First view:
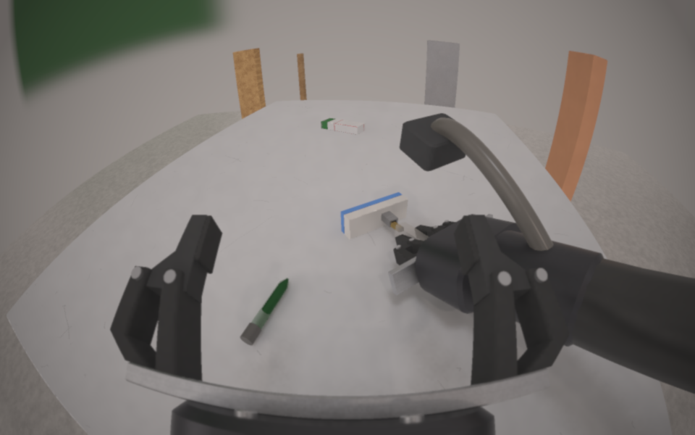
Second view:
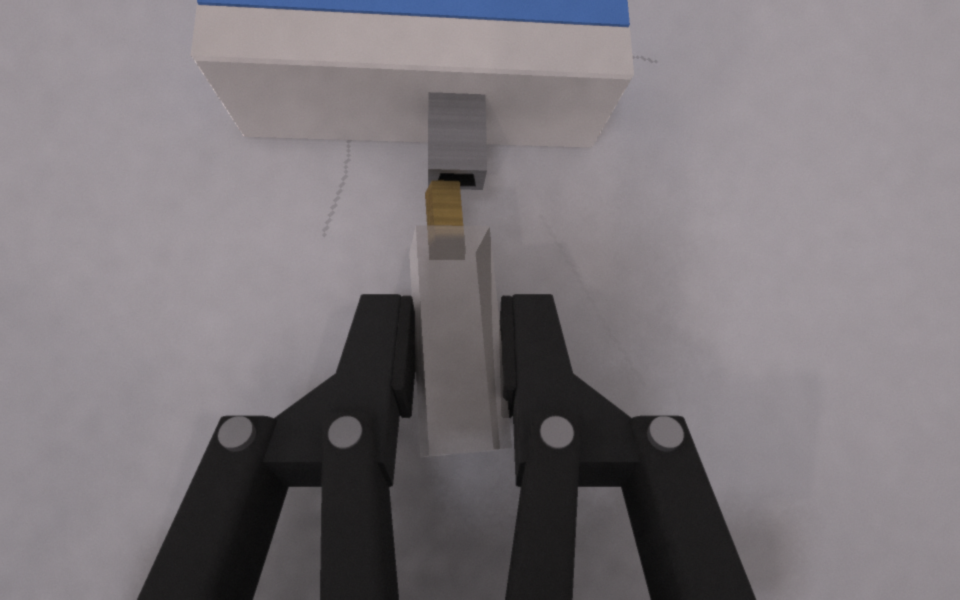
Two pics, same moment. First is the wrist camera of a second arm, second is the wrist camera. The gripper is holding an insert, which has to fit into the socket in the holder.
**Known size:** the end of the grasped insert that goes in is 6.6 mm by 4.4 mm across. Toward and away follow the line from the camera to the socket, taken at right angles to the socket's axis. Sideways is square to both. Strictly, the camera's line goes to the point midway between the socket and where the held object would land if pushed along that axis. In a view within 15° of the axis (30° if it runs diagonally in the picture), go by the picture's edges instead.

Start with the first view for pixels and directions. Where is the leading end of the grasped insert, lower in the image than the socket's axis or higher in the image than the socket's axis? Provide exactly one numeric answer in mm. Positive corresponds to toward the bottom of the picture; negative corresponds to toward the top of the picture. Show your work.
Tip at [392, 224], socket at [393, 222]
Gap along the axis ≈ 1.4 mm
Pushed straight in, it lands at [392, 223]
Its miss has a component of 1.7 px toward the bottom of the picture
Scale that way ≈ 0.95 px/mm
Offset = 1.7 / 0.95 = 1.8 mm
Answer: +1.8

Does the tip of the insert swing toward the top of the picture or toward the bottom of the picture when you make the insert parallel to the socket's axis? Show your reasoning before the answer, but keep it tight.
Tip at [392, 224]
30 mm back along its center line: [412, 237]
If it were straight, that would be at [411, 239]
The difference has a component of 3.0 px toward the top of the picture
At about 1.02 px/mm, that's 3.0 / 1.02 = 2.9 mm
Its rear end leans asin(2.9 / 30) = 6° that way, so its tip points toward the bottom of the picture
Answer: Up

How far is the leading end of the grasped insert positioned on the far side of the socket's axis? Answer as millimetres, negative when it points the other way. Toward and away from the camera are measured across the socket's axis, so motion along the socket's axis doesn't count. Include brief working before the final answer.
The first view: tip at [392, 224], socket at [393, 222]
The second view: tip at [443, 186], socket at [456, 179]
Let g be the gap along the axis, d the offset away from the first view's camera, and s the offset downward in the first view
s ≈ 1.7 mm
In the first view it looks 0.1 mm out along the axis: 0.79 g + 0.62 d = 0.1
In the second view it looks -2.4 mm across the axis (right is positive): 0.62 d - 0.78 s = -2.4
Solving: g = 1.5 mm, d = -1.7 mm
Answer: -1.7

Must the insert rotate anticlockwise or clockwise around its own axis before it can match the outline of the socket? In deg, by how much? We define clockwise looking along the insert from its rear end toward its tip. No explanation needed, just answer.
7° anticlockwise
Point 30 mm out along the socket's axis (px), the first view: [412, 238]
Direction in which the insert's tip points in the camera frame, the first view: [-0.55, -0.41, 0.73]
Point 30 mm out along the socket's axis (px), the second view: [457, 337]
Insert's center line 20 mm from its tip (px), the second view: [451, 287]
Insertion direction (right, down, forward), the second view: [-0.02, -0.97, 0.23]
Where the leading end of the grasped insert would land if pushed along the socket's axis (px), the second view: [443, 179]
